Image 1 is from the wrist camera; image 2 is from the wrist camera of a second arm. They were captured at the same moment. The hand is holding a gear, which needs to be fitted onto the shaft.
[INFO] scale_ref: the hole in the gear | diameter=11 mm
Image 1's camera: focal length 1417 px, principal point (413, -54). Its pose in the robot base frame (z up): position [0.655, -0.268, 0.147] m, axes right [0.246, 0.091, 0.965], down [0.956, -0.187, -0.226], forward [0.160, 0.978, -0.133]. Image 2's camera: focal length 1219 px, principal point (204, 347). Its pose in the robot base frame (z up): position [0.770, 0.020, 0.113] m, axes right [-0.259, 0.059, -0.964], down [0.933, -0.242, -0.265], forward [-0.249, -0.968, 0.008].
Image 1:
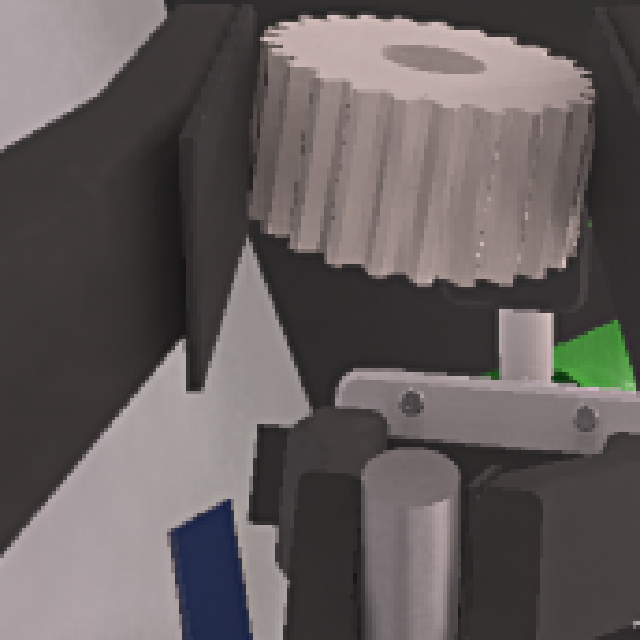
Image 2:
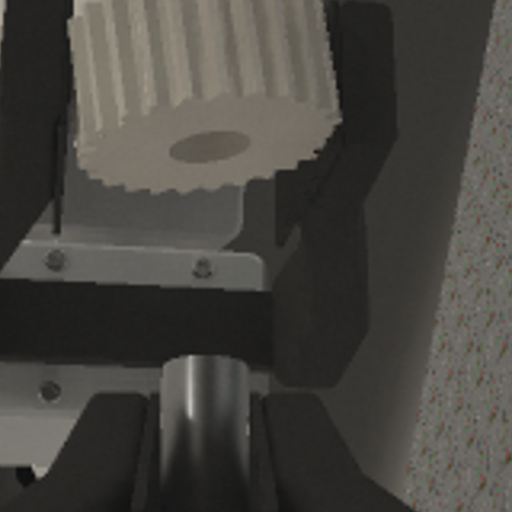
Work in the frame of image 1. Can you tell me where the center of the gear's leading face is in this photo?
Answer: (408, 215)

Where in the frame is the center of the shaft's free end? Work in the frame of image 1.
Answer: (411, 476)

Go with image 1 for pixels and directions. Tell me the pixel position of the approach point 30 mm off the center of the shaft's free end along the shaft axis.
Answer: (412, 220)

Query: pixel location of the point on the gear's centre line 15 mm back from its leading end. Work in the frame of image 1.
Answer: (430, 77)

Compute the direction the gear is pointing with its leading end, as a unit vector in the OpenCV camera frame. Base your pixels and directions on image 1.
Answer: [-0.15, 0.97, 0.16]

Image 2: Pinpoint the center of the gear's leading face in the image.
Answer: (210, 147)

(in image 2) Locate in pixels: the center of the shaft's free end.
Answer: (204, 367)

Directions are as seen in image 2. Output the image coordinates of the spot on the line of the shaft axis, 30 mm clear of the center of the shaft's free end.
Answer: (204, 151)

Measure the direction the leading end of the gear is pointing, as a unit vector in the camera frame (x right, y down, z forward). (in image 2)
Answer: [0.13, 0.97, -0.20]

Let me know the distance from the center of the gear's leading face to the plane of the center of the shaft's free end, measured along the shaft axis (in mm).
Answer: 30 mm

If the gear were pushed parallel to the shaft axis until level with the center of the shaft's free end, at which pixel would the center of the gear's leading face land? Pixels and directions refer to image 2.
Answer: (210, 363)

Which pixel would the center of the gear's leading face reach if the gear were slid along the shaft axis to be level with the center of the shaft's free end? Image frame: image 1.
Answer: (407, 465)

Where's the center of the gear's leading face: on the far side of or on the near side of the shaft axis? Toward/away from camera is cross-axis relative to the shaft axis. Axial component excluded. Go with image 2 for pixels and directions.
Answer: Near side

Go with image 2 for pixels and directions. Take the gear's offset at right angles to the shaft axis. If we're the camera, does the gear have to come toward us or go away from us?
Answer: away from us

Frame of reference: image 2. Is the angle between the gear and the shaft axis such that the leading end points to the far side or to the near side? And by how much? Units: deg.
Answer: Far side, 6°

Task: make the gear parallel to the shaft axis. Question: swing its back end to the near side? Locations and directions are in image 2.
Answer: No

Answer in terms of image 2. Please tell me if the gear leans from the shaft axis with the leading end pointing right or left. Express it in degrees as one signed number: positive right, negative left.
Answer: 8

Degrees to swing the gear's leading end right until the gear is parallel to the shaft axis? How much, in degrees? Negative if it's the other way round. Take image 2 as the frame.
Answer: -8
